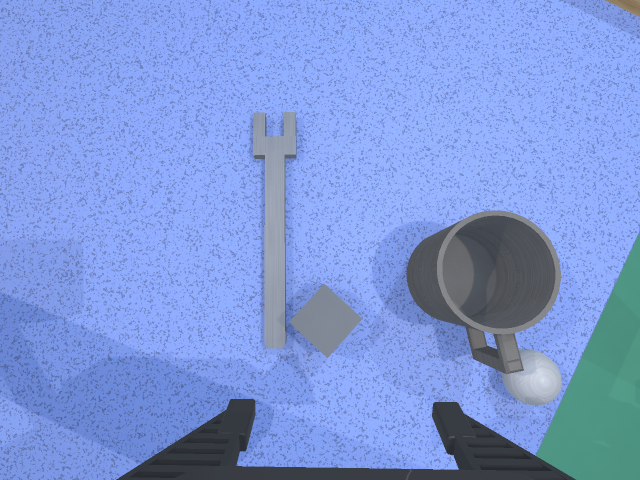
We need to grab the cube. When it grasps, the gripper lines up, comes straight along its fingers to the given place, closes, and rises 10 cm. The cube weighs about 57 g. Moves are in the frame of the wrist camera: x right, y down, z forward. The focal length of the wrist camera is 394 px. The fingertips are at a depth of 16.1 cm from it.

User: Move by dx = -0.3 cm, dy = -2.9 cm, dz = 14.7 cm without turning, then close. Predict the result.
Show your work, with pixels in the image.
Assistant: Open fingertips: (282, 290) and (374, 291)
Their height above the table: 3.7 cm
Way in: clear.
The fingers overlap it by 0.4 cm from their tips.
They meet a corner or a slope.
That's too steep for friction to hold.
Answer: It slips out as the fingers close.

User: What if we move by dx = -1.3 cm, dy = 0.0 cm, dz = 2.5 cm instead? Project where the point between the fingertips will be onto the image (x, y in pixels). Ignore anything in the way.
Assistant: (314, 385)

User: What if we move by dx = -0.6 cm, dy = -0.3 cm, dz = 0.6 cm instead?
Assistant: (328, 396)

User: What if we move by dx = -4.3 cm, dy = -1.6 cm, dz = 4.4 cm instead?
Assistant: (256, 342)
